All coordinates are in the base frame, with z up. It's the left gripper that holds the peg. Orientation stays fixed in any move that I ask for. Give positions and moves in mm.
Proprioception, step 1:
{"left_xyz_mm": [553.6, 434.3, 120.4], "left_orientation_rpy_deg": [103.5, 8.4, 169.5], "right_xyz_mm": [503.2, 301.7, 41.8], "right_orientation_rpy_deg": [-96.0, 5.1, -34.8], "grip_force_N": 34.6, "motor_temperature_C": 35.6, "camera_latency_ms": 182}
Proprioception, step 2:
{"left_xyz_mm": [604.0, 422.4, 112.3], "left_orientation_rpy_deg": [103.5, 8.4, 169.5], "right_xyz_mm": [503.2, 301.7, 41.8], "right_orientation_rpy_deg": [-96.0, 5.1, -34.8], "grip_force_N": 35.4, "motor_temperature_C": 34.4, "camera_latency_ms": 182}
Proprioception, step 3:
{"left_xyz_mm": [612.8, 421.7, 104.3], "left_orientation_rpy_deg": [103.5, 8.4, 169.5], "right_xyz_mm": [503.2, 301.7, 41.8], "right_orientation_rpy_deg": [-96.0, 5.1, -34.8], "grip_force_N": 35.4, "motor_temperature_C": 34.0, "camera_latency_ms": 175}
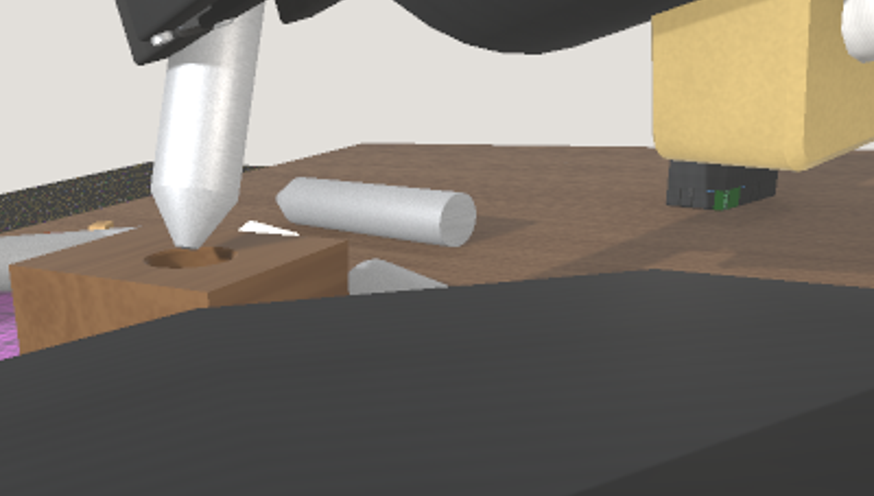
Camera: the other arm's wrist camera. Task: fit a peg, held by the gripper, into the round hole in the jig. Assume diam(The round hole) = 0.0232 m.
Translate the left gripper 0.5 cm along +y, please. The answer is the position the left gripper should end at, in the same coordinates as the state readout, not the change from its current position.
[612.8, 426.7, 104.3]
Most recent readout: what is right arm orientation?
[-96.0, 5.1, -34.8]
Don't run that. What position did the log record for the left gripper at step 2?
[604.0, 422.4, 112.3]
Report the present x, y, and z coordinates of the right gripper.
[503.2, 301.7, 41.8]
